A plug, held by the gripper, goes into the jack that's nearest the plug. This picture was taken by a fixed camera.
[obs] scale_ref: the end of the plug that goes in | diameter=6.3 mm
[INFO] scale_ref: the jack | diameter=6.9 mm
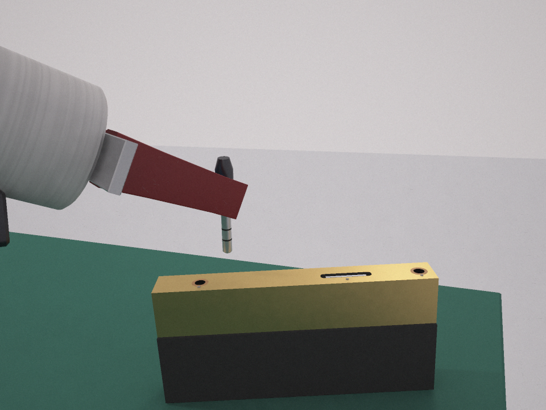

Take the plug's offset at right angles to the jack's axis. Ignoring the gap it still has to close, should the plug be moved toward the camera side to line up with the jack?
Yes
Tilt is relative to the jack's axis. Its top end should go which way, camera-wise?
Away from the camera.
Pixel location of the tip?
(227, 251)
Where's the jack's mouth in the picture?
(200, 282)
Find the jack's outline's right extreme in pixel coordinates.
(205, 281)
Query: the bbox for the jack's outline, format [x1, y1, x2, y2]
[194, 280, 205, 285]
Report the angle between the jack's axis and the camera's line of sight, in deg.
64°
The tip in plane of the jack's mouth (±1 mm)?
No
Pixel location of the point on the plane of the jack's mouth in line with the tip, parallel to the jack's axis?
(229, 271)
